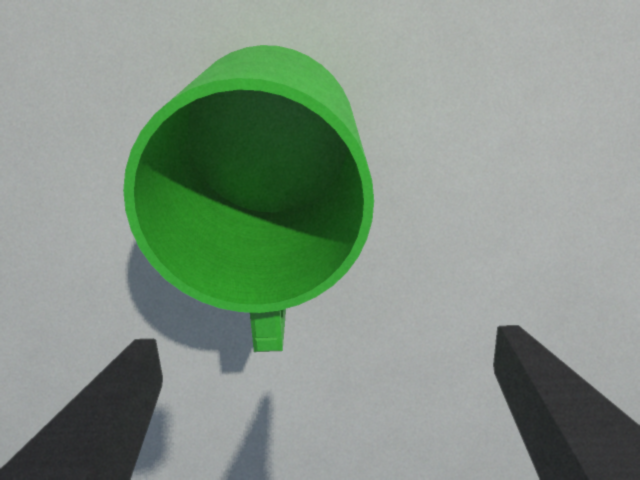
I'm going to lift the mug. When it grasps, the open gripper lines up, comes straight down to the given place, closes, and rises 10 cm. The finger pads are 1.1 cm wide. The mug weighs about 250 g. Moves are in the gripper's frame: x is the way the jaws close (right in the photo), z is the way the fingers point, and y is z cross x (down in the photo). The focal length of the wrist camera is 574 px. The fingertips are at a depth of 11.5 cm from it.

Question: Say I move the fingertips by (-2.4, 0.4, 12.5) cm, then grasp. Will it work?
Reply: No

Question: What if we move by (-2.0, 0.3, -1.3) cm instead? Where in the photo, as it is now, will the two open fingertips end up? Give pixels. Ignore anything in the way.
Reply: (36, 419) and (405, 406)

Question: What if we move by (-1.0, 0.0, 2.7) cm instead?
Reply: (147, 292) and (422, 282)
